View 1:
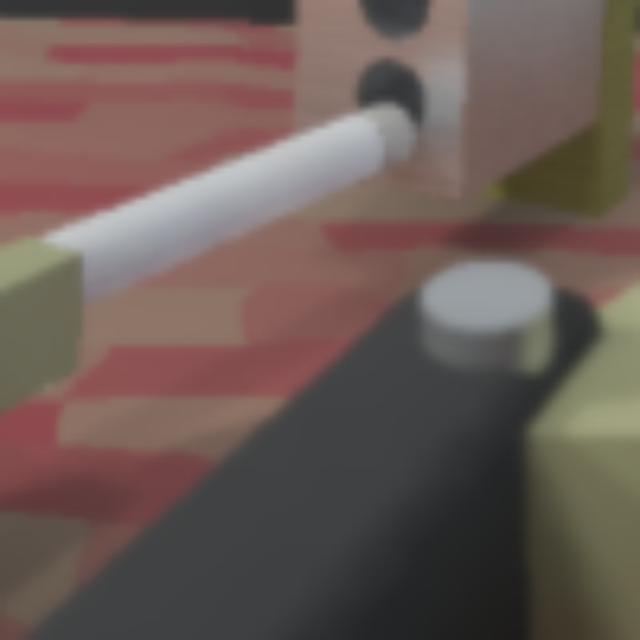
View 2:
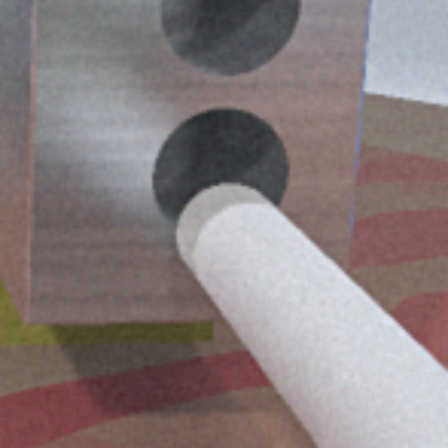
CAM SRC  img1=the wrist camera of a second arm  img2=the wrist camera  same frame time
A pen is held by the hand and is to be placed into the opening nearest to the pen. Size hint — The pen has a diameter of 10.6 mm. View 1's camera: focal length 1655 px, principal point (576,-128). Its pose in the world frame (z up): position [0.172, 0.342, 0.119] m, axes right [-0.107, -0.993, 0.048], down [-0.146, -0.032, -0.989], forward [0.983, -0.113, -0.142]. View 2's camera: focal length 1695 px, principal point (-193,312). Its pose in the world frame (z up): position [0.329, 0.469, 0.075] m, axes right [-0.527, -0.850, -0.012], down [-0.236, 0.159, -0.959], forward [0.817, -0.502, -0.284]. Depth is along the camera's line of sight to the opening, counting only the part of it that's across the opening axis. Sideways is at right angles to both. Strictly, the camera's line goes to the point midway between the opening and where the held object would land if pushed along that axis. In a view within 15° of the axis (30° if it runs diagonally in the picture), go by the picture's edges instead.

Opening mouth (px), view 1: (391,98)
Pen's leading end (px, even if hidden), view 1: (392,132)
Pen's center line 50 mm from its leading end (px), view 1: (204,211)
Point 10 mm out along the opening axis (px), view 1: (360,112)
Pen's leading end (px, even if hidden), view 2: (225,230)
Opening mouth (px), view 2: (220,175)
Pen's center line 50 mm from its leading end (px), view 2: (356,380)
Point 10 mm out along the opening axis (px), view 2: (246,196)
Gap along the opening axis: 0.4 mm
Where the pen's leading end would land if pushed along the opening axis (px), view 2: (224,229)
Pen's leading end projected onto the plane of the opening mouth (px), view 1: (393,131)
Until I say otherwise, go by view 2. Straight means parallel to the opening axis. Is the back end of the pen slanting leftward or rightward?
It slants leftward.
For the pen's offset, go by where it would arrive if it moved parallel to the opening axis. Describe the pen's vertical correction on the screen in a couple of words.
Move it up
